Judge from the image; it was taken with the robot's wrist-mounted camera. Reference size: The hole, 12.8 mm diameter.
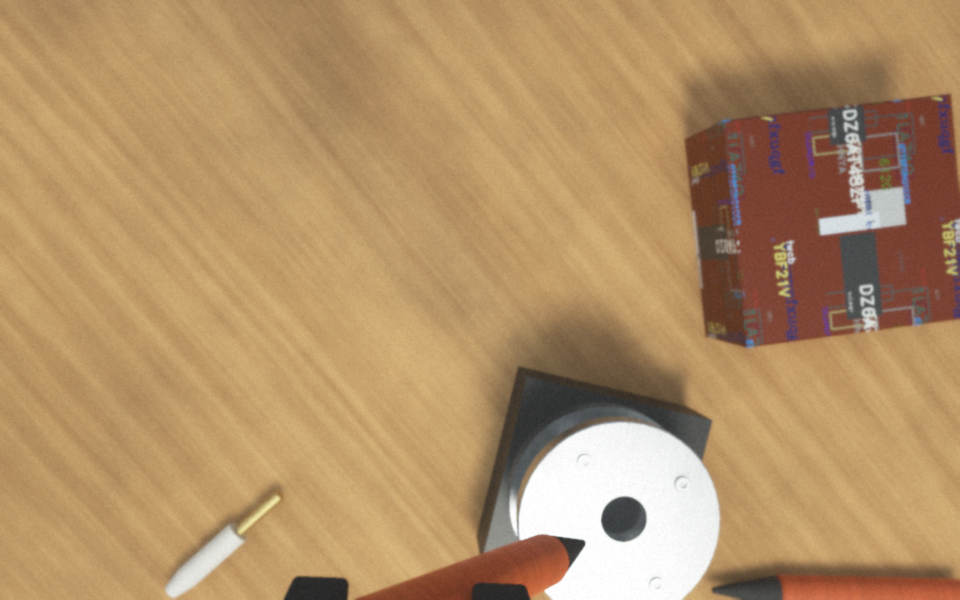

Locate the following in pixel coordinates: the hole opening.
(623, 519)
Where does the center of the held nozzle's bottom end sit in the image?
(582, 543)
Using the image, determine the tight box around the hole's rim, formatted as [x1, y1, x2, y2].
[600, 495, 647, 542]
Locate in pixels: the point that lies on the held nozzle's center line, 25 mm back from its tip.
(539, 562)
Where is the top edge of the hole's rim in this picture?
(624, 495)
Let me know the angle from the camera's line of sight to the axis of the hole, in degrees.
23
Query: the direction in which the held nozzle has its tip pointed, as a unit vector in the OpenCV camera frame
[0.46, 0.11, 0.88]
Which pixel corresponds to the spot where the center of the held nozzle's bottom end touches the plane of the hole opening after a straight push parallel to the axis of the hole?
(564, 510)
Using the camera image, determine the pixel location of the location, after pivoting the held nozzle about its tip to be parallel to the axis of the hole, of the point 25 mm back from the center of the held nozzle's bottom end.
(606, 587)
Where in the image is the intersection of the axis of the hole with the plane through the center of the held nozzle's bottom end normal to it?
(649, 553)
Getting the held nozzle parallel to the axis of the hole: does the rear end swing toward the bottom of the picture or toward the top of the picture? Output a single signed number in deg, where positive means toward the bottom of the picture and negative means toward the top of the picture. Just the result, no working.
9
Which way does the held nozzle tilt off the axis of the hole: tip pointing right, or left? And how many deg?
31° right
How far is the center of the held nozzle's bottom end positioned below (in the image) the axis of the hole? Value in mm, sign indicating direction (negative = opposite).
-2.8
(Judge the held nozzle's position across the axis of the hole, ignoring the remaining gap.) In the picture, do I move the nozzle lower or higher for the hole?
Move it lower in the picture.
